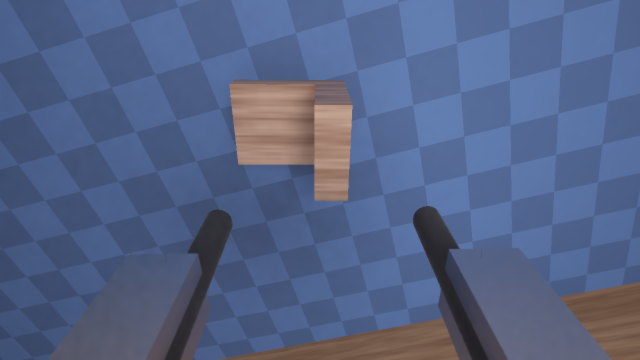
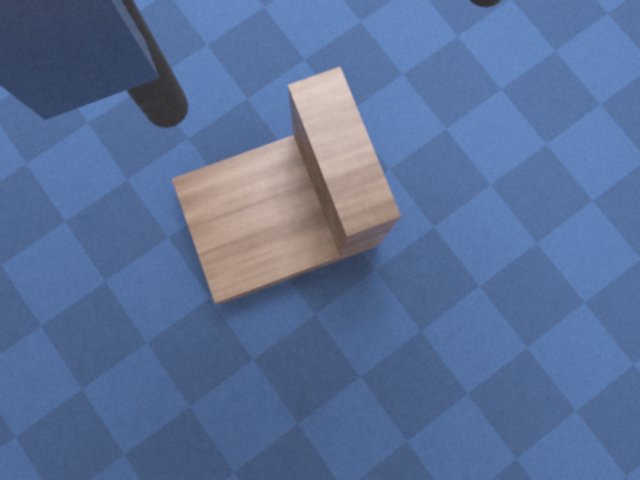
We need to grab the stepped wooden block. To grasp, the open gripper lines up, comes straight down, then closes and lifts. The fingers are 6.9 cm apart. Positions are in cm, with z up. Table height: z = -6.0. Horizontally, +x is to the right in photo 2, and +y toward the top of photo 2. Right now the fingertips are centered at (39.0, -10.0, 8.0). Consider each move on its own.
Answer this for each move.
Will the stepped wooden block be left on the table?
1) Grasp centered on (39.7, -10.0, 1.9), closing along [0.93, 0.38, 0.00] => Yes
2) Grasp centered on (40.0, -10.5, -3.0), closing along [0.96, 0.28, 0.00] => No
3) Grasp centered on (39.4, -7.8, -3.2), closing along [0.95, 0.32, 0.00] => No
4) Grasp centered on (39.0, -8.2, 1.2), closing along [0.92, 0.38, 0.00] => Yes
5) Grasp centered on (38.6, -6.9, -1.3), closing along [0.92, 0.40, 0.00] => Yes
